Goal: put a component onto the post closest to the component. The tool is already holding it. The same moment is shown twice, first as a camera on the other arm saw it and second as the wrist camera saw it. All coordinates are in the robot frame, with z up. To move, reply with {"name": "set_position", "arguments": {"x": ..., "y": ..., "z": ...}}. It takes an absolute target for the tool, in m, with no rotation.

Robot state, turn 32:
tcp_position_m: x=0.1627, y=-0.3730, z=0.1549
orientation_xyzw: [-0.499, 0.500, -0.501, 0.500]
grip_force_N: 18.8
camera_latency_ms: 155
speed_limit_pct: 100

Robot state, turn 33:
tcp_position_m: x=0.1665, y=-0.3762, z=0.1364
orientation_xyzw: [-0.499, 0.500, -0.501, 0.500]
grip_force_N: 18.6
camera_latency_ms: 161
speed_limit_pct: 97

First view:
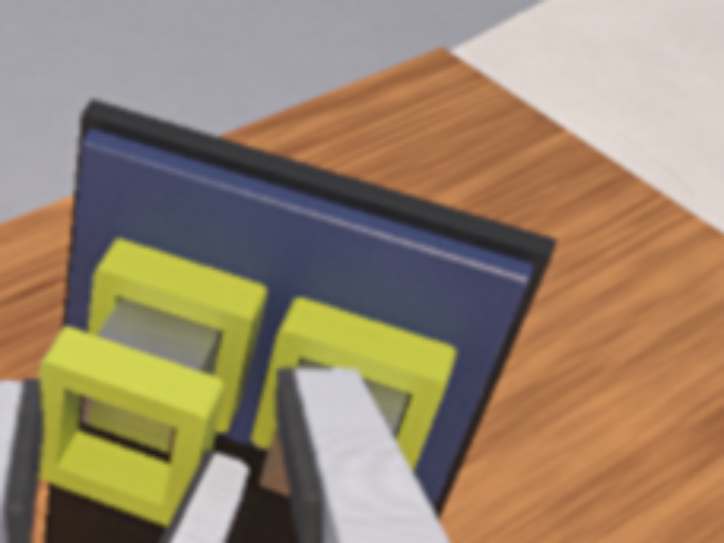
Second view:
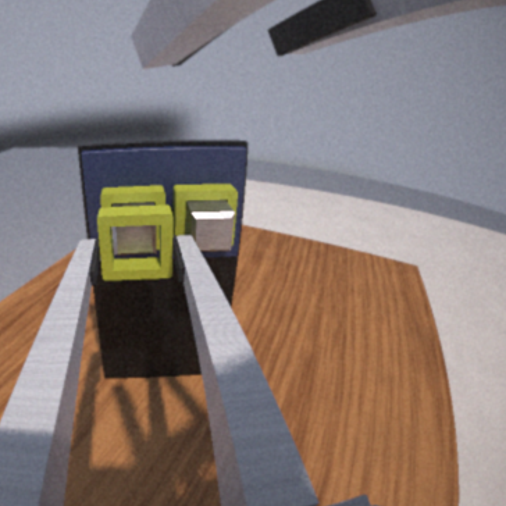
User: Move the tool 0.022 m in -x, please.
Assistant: {"name": "set_position", "arguments": {"x": 0.1445, "y": -0.3762, "z": 0.1364}}

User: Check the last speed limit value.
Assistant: 97%
